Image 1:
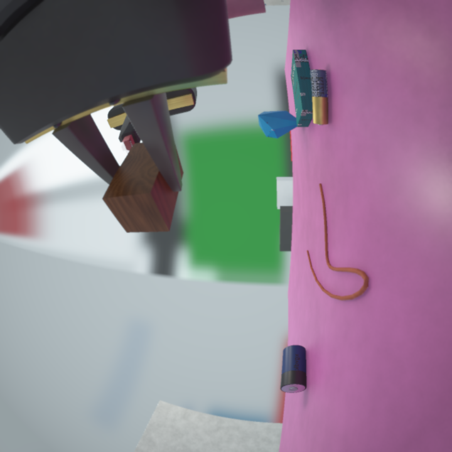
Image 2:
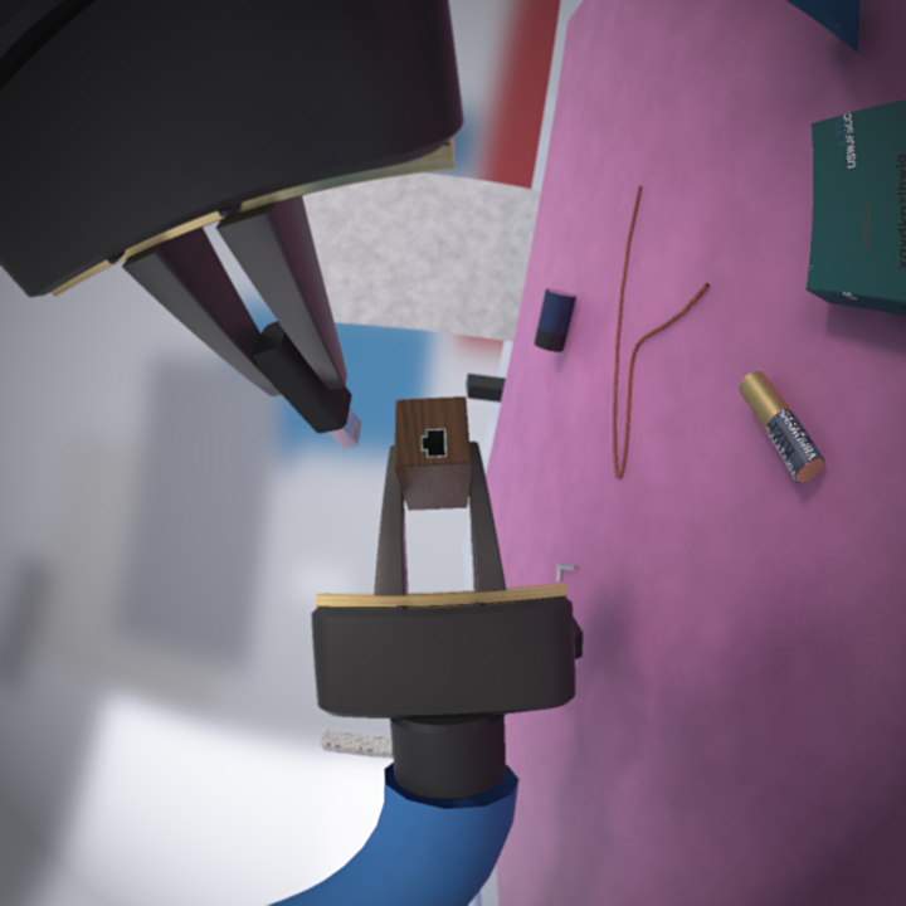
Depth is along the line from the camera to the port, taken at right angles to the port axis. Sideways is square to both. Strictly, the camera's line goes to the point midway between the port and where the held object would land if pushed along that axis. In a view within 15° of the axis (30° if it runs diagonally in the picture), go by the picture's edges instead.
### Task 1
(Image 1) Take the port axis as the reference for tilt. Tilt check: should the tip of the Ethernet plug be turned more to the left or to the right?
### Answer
left
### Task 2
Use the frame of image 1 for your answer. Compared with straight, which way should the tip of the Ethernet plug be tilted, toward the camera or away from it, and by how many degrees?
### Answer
Away from the camera, 17°
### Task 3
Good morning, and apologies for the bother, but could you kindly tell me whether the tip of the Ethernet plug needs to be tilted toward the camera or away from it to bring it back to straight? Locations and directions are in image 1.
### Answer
Away
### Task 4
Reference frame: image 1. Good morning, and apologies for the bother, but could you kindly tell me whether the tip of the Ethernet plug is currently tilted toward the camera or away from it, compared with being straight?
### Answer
Toward
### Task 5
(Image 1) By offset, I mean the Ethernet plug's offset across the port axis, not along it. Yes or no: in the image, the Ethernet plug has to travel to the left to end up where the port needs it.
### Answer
No
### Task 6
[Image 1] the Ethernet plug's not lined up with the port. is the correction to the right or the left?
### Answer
to the right
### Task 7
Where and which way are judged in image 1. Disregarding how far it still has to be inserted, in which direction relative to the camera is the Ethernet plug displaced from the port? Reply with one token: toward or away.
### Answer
away
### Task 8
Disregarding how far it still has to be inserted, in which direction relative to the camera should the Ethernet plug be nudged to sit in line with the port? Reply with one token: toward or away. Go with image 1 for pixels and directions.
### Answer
toward
